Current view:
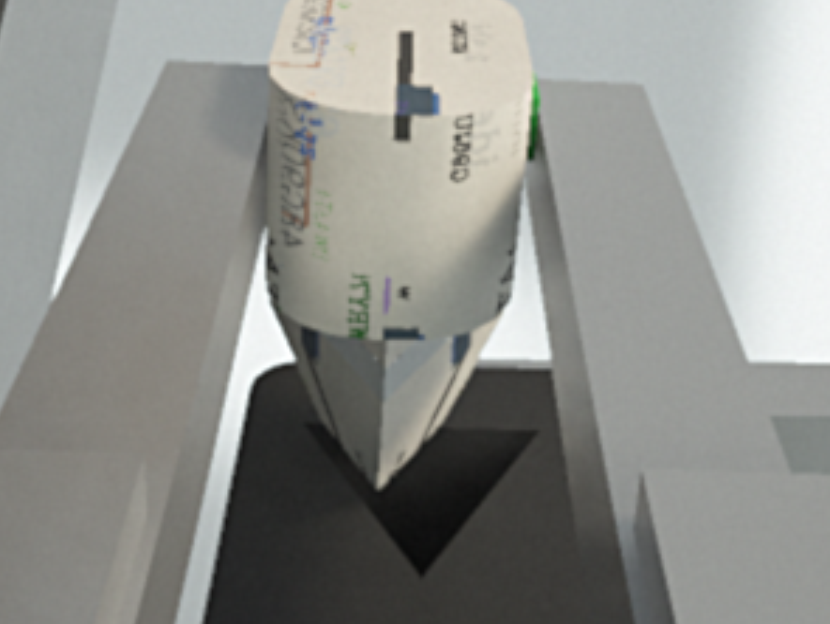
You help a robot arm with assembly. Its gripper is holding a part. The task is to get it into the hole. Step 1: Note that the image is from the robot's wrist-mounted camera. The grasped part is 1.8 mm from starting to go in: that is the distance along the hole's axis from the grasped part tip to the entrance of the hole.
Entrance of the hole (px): (422, 472)
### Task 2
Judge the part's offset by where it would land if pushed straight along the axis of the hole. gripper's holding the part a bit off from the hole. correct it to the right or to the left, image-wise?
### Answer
to the right
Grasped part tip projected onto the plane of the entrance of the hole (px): (379, 455)
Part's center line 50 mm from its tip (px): (402, 60)
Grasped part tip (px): (380, 442)
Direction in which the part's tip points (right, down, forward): [-0.08, 0.94, 0.34]
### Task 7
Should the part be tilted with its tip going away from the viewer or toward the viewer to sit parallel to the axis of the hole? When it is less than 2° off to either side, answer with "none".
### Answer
none
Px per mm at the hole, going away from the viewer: 5.6
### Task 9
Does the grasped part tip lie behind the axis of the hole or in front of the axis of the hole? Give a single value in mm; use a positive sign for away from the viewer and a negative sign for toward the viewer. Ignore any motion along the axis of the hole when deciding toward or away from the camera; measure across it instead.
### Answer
2.8
